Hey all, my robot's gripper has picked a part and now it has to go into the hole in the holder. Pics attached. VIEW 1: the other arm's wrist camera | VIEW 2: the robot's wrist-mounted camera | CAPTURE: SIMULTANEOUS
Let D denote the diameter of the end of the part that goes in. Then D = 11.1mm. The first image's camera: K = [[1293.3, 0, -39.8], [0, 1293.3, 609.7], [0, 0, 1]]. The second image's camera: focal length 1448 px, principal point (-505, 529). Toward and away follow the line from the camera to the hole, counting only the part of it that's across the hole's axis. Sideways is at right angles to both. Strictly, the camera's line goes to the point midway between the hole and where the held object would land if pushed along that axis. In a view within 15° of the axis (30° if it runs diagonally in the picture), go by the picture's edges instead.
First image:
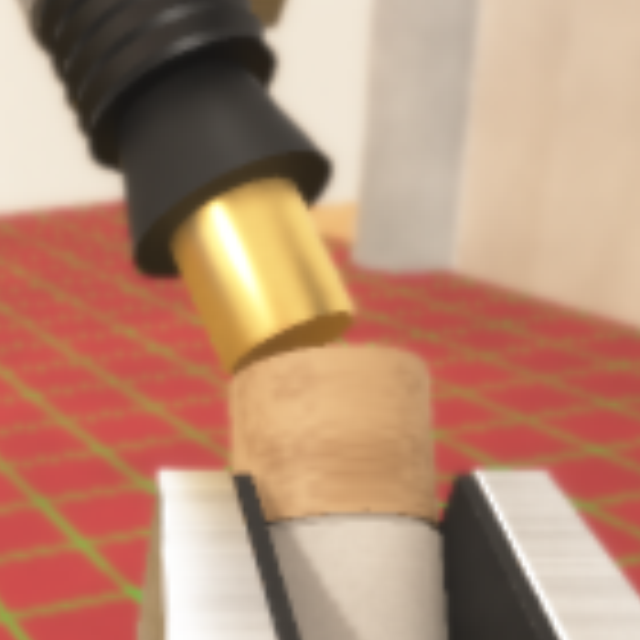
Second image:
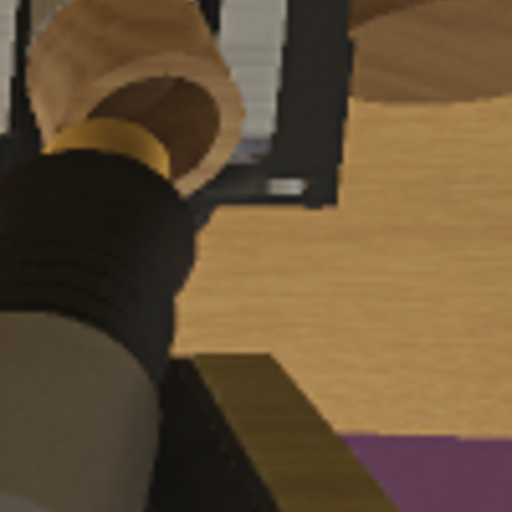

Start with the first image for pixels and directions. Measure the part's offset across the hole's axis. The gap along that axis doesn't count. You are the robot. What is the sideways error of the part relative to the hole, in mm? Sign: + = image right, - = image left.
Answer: -2.6 mm
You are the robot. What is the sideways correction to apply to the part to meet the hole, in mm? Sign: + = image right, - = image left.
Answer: +2.6 mm
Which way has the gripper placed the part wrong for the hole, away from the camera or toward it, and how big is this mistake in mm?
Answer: Toward the camera, 3.3 mm.
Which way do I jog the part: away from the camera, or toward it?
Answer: away
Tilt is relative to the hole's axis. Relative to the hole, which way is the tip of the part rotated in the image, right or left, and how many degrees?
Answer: Right, 20 degrees
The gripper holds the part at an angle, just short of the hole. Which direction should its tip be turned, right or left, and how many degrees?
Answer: Left, 20 degrees
